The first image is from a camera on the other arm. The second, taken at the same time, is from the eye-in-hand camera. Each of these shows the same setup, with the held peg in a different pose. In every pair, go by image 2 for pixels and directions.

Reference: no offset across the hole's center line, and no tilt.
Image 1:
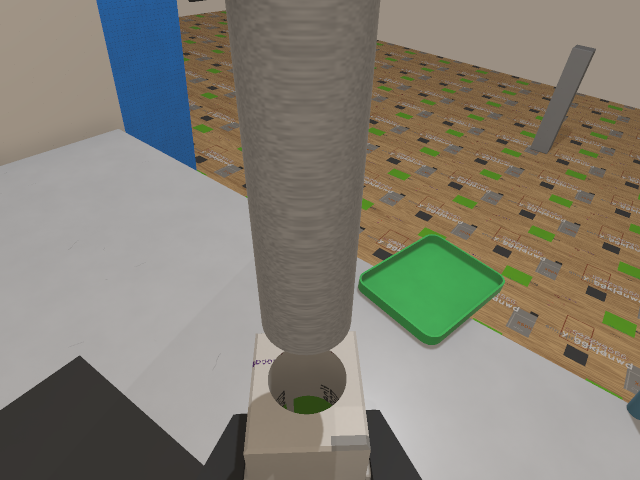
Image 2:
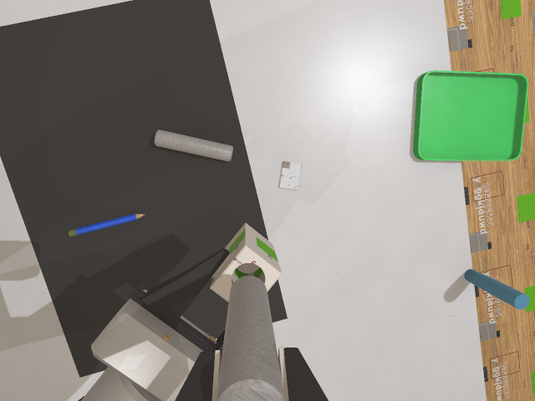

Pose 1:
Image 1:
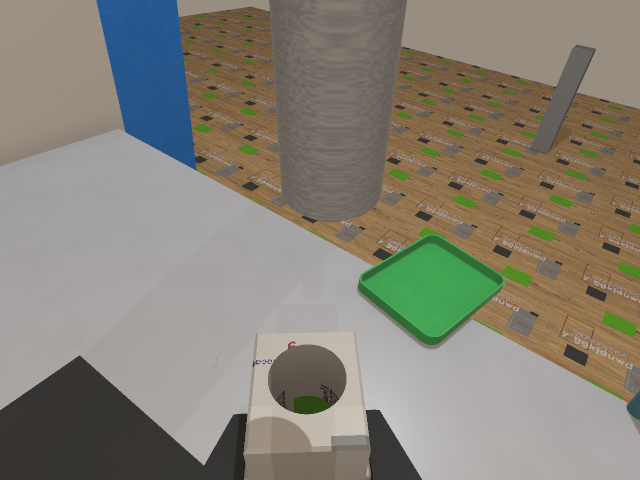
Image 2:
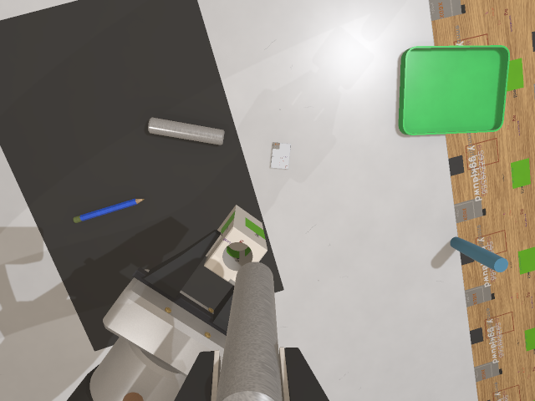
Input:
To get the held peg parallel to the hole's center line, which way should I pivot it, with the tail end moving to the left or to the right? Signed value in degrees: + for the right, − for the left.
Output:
2.7
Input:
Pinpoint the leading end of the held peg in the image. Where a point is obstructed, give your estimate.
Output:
(254, 277)
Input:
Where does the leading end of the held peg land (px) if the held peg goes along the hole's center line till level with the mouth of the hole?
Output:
(252, 249)
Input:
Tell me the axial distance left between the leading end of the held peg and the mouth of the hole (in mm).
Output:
51.5
